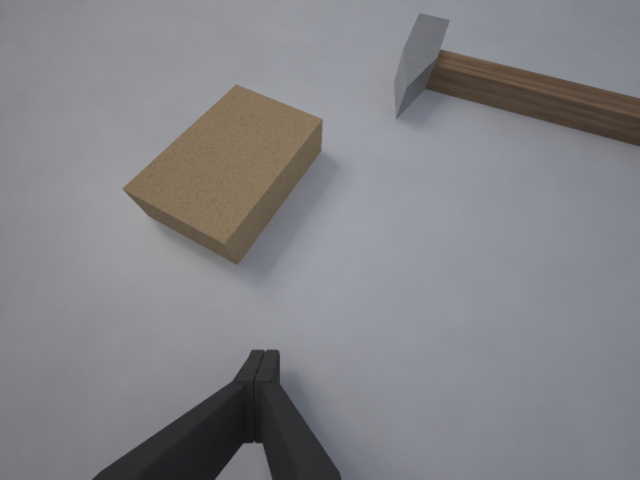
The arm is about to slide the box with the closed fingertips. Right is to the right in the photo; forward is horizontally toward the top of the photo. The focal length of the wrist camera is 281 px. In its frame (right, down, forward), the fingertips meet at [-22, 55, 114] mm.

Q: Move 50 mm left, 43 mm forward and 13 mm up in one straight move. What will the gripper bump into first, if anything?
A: Nothing

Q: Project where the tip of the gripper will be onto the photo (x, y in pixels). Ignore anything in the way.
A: [152, 264]
